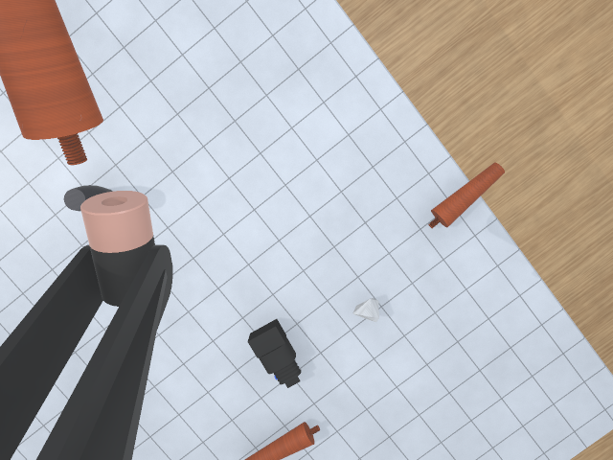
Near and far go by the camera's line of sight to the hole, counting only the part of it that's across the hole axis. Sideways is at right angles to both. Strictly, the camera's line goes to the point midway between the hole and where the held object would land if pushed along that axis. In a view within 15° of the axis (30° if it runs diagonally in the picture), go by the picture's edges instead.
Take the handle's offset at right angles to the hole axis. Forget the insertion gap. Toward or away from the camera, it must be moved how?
Toward the camera
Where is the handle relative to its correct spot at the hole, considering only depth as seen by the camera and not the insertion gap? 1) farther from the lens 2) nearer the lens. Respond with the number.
1
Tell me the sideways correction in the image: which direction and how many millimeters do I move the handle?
Right, 8 mm
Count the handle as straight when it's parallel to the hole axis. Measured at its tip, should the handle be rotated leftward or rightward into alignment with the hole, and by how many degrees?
Leftward, 7.3°
